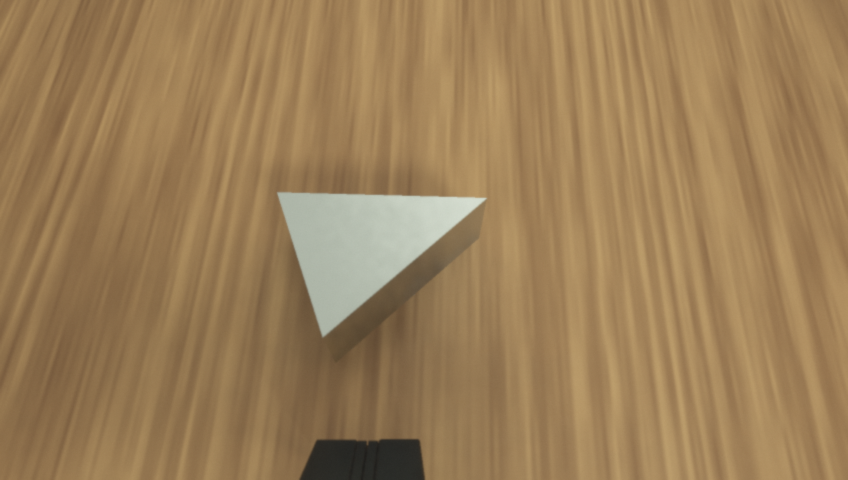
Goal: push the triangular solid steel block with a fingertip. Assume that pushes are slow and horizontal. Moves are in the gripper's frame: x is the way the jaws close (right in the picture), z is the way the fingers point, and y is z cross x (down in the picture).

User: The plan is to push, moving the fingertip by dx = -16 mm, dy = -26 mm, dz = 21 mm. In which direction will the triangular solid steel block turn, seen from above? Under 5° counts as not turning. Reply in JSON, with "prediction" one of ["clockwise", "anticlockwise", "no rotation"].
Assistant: {"prediction": "clockwise"}

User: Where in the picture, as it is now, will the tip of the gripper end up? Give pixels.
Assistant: (301, 299)

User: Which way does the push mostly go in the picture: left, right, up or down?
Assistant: up

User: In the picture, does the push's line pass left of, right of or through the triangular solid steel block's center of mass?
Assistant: Left of it

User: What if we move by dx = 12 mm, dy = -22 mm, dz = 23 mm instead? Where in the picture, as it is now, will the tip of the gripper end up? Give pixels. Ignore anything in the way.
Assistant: (427, 312)
